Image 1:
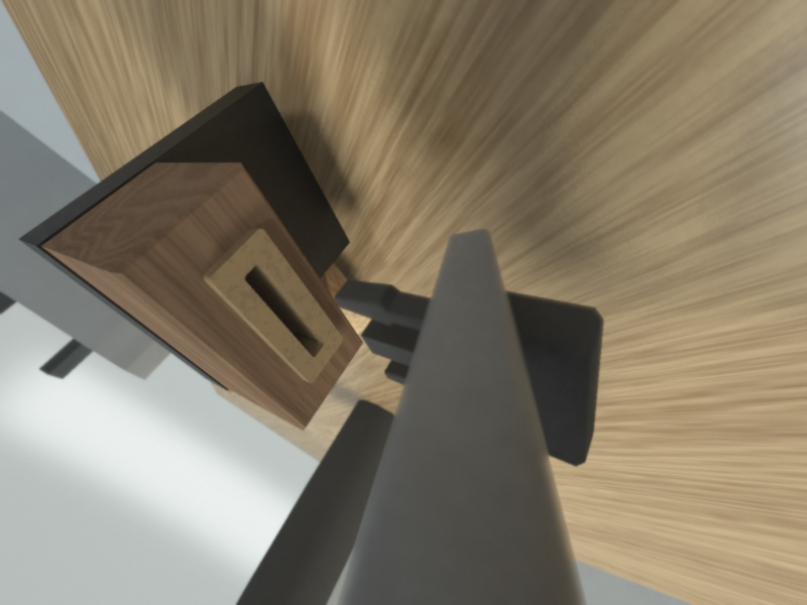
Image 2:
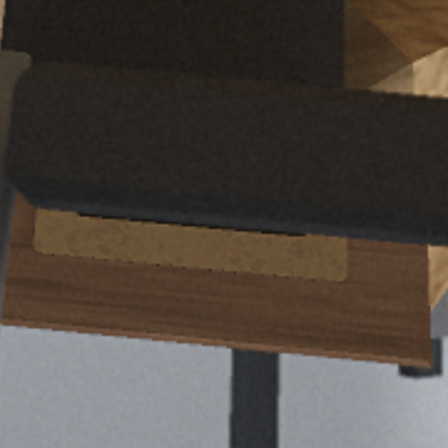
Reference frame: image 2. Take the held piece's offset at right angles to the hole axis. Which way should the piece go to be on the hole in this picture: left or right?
right
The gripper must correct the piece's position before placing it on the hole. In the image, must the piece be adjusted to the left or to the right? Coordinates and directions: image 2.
To the right
